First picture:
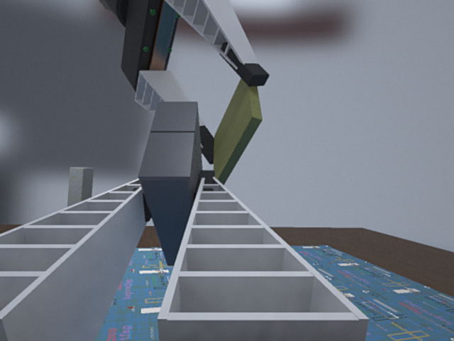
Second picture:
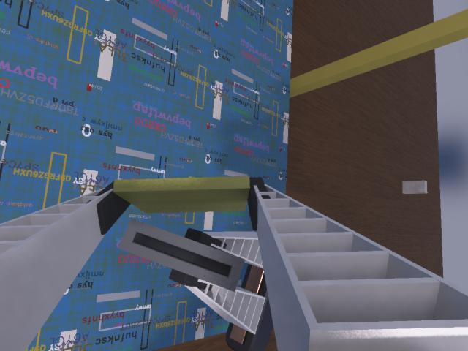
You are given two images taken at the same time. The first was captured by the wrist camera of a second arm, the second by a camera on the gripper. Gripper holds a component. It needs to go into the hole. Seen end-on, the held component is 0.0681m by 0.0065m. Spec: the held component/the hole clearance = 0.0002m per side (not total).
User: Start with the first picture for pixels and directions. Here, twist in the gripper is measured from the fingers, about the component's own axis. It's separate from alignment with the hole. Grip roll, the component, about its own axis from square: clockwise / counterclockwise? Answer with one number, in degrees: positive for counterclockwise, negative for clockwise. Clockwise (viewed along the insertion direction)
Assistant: 0
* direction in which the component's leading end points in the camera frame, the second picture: [0.01, 0.29, 0.96]
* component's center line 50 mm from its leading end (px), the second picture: (184, 188)
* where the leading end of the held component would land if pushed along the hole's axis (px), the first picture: (234, 159)
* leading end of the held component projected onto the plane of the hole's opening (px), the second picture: (195, 207)
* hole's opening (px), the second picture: (181, 253)
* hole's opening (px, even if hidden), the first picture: (185, 156)
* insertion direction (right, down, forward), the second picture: [0.01, 0.29, 0.96]
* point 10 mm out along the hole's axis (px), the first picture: (186, 146)
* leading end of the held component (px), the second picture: (195, 207)
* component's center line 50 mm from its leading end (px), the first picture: (232, 112)
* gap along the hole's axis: 1 mm
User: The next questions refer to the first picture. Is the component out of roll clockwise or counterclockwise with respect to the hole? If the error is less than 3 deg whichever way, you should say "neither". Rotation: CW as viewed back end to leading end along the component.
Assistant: counterclockwise
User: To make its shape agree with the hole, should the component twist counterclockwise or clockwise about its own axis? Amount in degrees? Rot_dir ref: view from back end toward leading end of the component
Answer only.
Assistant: clockwise, 21 deg
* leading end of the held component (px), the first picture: (234, 158)
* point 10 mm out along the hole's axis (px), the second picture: (178, 252)
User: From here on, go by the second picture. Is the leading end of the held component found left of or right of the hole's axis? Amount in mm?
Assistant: right, 9 mm
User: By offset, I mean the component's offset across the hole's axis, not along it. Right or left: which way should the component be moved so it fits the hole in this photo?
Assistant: left
